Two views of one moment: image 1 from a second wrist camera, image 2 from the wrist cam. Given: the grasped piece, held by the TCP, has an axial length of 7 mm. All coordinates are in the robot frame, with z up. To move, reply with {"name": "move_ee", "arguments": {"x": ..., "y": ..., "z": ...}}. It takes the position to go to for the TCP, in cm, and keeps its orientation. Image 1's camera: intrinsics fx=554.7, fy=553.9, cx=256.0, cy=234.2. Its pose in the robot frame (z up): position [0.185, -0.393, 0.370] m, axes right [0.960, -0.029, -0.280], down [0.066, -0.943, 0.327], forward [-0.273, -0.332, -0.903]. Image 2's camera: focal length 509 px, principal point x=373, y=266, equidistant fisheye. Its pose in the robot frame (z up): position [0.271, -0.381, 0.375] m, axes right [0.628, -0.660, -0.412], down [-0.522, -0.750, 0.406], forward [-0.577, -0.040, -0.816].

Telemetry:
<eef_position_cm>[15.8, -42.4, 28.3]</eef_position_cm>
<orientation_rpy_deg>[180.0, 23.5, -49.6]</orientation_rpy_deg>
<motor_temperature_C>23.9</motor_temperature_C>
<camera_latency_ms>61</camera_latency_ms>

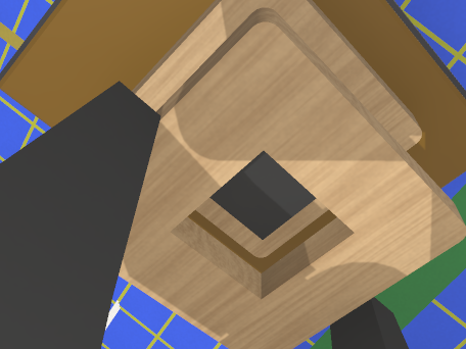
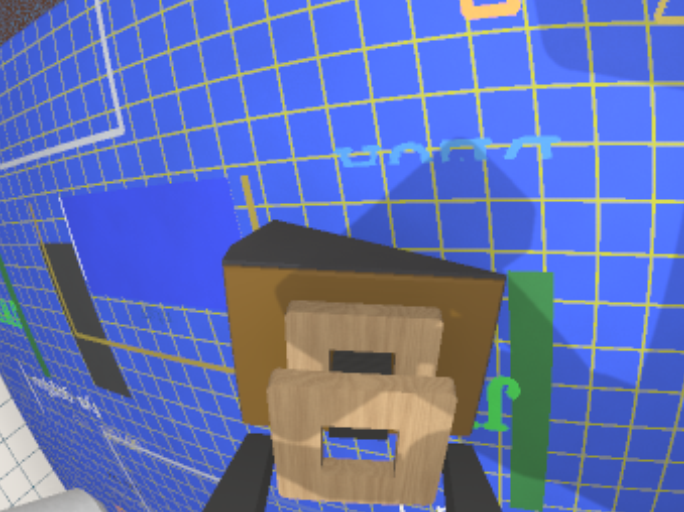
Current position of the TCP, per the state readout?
[15.8, -42.4, 28.3]
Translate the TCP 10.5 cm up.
{"name": "move_ee", "arguments": {"x": 15.8, "y": -42.4, "z": 38.8}}
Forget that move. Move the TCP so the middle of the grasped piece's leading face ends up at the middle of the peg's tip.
{"name": "move_ee", "arguments": {"x": 15.7, "y": -42.1, "z": 27.7}}
